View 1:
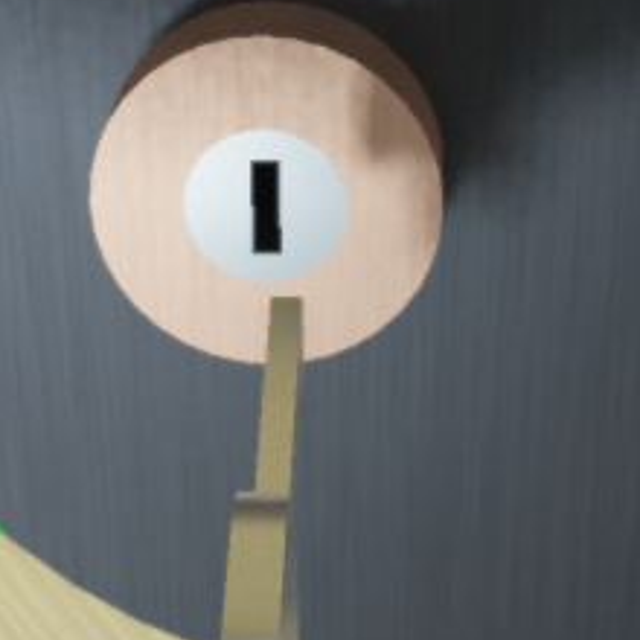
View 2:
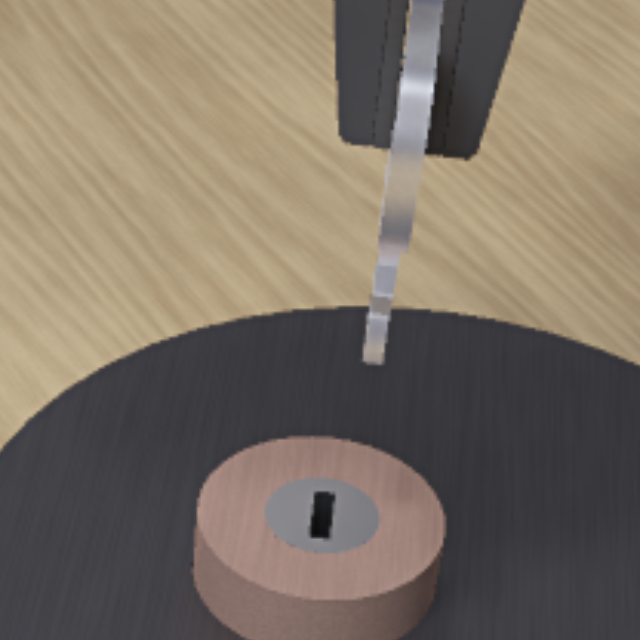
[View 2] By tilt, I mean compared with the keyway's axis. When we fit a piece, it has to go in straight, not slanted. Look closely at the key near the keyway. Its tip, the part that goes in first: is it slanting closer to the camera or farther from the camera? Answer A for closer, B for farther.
B
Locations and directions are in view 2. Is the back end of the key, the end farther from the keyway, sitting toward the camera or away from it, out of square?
Toward the camera
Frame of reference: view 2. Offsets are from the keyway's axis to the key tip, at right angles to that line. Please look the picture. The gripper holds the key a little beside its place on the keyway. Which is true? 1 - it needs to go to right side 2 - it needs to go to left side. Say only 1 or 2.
2
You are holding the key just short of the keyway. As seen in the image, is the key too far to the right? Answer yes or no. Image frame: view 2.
Yes
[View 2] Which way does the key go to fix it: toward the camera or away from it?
Toward the camera, 1.6 mm.
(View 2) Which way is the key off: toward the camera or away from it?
Away from the camera, 1.6 mm.
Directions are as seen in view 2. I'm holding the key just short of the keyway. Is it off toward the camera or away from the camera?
It's off away from the camera.
